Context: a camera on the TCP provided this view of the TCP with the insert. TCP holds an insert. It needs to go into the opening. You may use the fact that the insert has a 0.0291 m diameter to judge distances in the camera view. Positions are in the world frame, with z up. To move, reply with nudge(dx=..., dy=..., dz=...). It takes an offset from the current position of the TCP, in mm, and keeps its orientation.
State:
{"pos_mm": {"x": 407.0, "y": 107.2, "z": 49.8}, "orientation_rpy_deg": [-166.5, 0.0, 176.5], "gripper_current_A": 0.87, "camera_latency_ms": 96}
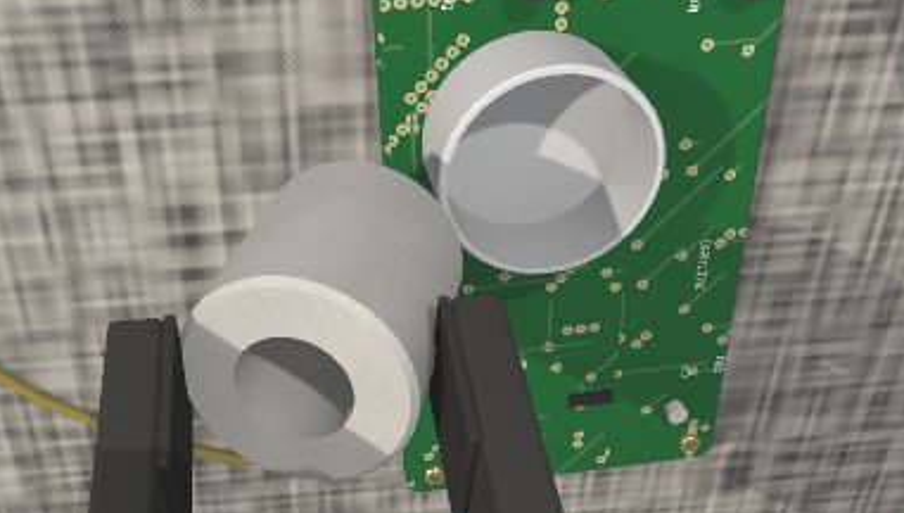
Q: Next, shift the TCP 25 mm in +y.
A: nudge(dx=0.0, dy=25.0, dz=0.0)
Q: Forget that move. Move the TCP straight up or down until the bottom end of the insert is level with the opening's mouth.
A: nudge(dx=0.0, dy=0.0, dz=-6.5)
